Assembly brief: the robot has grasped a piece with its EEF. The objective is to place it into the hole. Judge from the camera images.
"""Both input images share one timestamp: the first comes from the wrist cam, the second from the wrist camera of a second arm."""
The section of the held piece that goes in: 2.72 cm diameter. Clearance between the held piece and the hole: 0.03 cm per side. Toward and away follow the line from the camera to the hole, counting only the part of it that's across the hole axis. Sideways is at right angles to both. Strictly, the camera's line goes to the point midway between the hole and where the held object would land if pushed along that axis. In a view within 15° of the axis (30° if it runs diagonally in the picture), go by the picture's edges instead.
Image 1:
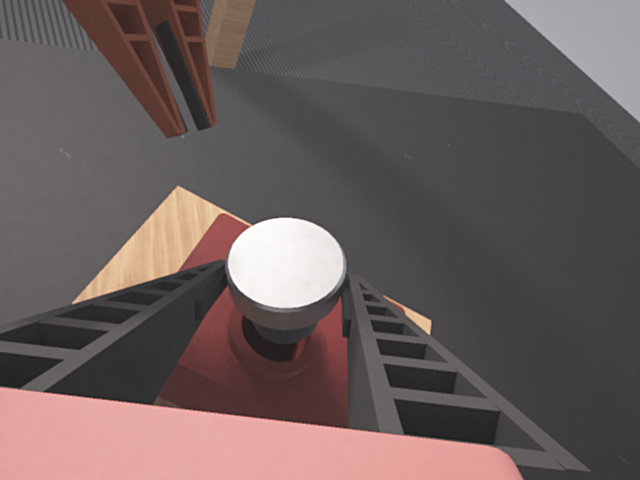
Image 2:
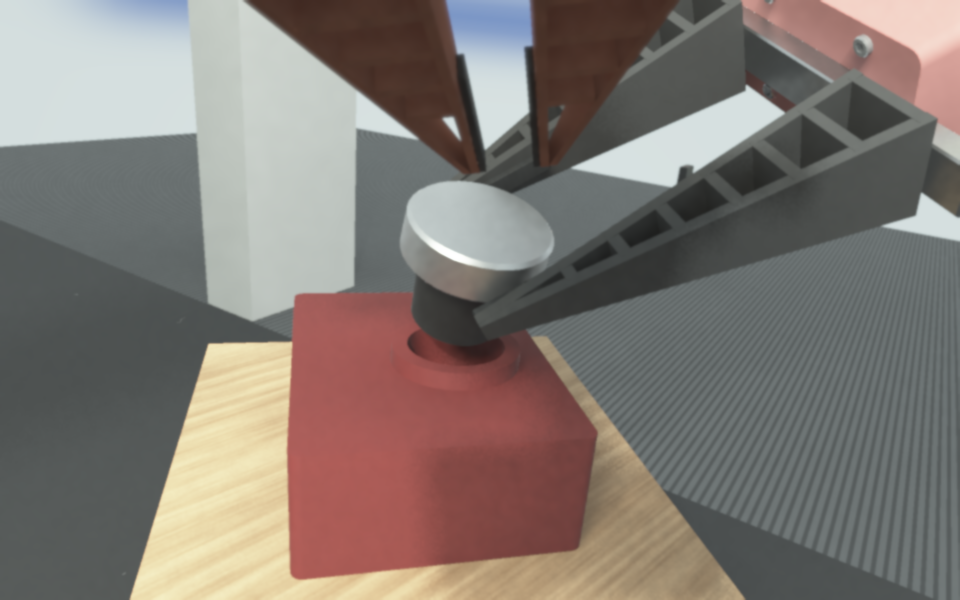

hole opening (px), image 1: (277, 327)
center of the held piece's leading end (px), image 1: (285, 313)
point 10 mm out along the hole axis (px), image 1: (286, 314)
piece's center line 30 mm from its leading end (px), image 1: (286, 263)
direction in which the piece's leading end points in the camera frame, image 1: [-0.07, 0.66, 0.75]
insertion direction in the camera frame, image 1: [-0.40, 0.60, 0.69]
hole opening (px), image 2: (456, 343)
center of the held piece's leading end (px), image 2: (455, 314)
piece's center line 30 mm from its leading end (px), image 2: (480, 226)
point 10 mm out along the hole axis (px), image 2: (458, 311)
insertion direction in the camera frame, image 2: [-0.09, 0.93, 0.36]
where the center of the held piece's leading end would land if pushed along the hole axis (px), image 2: (453, 344)
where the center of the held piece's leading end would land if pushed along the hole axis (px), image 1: (277, 325)
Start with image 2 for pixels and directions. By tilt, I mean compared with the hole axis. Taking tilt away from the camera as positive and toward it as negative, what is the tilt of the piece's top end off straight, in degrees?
-18°
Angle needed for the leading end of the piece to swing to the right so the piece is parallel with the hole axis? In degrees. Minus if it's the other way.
9
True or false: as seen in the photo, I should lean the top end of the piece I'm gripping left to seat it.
True
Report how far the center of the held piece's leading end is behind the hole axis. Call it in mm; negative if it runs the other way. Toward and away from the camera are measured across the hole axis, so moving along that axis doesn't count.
-0.4
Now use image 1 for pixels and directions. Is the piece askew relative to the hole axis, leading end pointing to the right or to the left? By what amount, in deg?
right, 18°
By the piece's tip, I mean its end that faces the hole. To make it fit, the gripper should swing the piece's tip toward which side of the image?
Left
